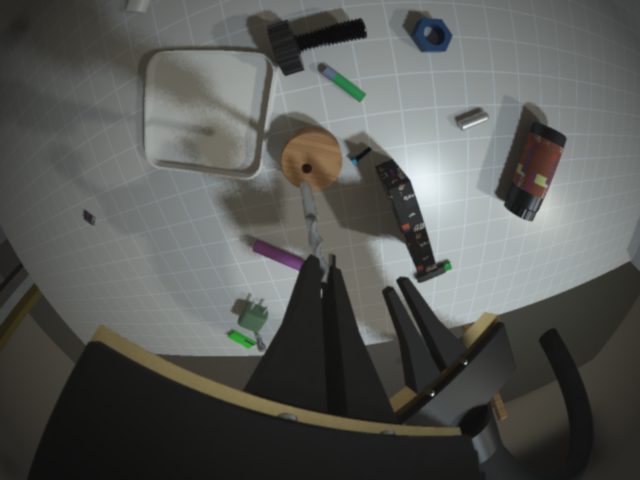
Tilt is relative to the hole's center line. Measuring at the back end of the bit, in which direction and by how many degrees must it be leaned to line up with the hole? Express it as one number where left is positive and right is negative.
+9°

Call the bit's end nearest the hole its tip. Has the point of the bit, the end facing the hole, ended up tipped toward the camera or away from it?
Toward the camera

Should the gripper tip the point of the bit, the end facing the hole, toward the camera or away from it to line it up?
Away from it

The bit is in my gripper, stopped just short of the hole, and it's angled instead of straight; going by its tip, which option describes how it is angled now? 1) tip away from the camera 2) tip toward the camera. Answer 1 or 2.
2
